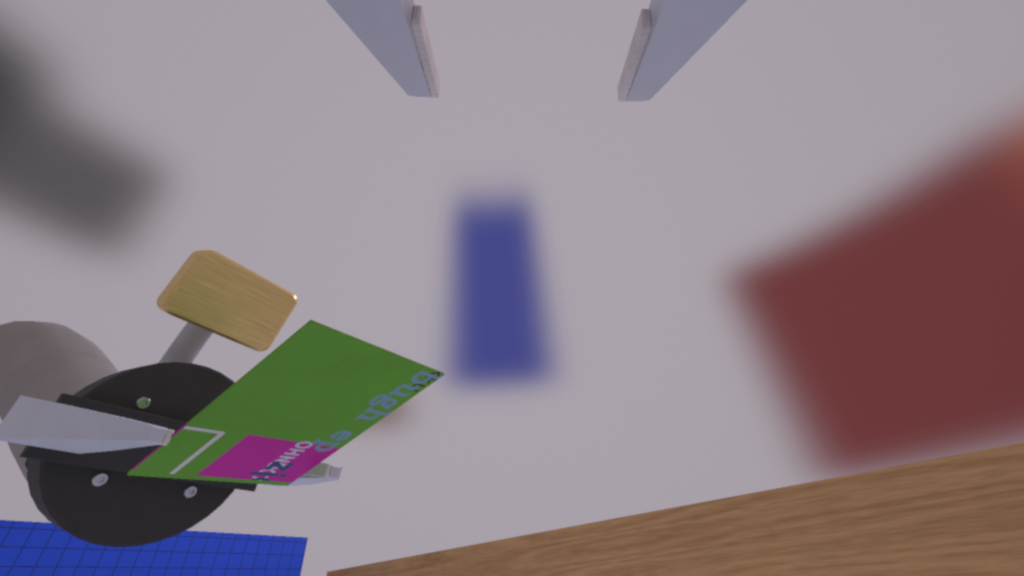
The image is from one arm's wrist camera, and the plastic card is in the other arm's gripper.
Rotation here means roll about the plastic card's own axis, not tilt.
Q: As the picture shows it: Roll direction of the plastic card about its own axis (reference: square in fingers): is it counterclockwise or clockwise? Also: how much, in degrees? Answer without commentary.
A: counterclockwise, 5°
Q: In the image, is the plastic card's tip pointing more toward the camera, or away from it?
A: toward
